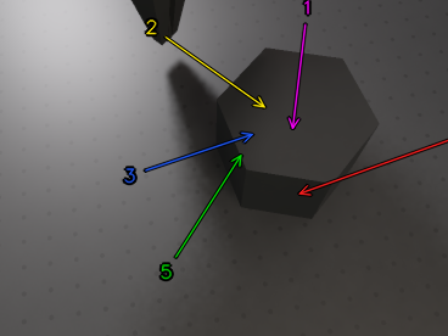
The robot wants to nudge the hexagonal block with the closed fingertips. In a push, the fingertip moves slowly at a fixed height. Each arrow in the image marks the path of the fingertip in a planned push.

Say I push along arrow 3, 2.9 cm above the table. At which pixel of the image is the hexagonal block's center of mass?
[289, 136]

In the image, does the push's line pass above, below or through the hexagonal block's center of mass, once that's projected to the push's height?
Through it

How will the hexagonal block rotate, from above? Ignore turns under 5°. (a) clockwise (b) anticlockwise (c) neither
c
